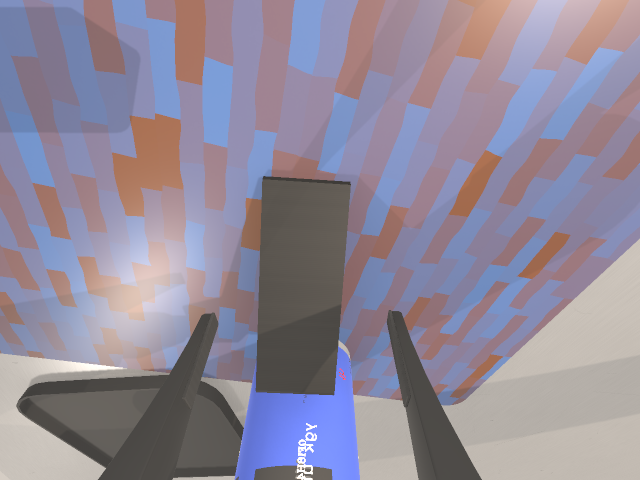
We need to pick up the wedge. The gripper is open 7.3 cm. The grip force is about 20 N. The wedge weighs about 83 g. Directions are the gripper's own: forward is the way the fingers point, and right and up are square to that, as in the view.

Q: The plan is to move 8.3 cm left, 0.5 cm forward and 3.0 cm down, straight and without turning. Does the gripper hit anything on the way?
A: Yes

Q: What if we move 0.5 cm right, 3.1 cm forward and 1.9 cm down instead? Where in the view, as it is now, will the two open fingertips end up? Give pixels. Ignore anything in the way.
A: (249, 294) and (383, 292)

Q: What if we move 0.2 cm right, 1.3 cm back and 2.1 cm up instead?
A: (199, 310) and (406, 308)

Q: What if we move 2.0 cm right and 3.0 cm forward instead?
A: (271, 268) and (416, 266)

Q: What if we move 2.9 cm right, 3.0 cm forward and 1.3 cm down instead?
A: (291, 287) and (429, 285)
